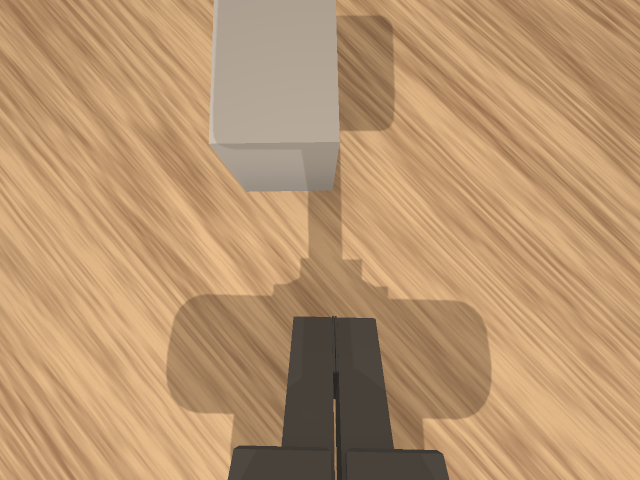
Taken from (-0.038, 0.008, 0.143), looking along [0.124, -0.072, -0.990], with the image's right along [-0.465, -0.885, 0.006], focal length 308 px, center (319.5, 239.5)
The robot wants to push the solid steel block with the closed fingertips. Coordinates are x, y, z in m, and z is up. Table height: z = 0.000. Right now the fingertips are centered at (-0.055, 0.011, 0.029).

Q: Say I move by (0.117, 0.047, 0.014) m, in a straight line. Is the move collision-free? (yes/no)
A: yes
